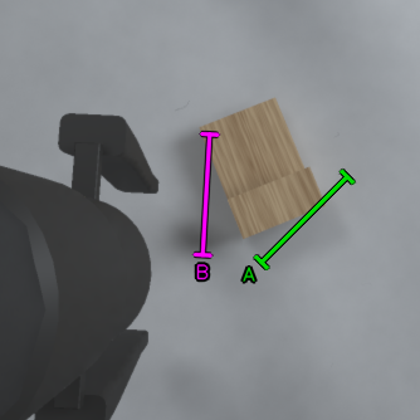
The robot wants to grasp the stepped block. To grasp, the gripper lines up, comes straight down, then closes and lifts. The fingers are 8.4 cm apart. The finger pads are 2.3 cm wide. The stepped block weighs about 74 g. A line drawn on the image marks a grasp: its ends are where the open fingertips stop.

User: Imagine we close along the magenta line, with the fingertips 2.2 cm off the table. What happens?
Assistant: The fingers miss it, and close on air.
